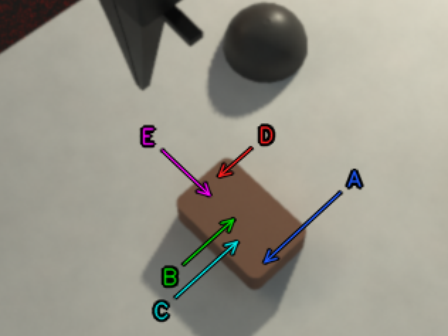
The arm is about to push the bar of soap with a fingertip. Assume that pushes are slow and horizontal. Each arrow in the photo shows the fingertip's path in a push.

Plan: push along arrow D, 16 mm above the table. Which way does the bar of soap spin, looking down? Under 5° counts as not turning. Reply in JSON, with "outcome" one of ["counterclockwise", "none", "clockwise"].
{"outcome": "counterclockwise"}
